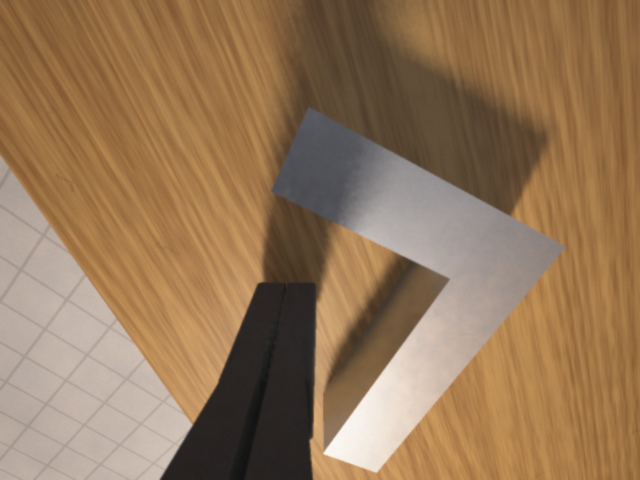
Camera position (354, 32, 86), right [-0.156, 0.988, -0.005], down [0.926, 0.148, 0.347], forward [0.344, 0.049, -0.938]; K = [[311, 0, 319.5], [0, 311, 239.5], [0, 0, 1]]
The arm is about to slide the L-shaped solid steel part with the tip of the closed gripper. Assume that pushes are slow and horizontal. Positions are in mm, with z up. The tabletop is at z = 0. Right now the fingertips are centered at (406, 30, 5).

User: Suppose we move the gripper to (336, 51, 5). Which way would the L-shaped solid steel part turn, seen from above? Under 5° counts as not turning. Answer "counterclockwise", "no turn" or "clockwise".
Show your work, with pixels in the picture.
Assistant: The push goes from (287, 305) to (417, 54).
In the picture, it goes mostly up.
The center of mass is at (403, 291). Projected to the push's height, it's at (398, 281).
The push's line passes left of the center of mass.
Pushing up, left of the center of mass, turns it clockwise.
Answer: clockwise
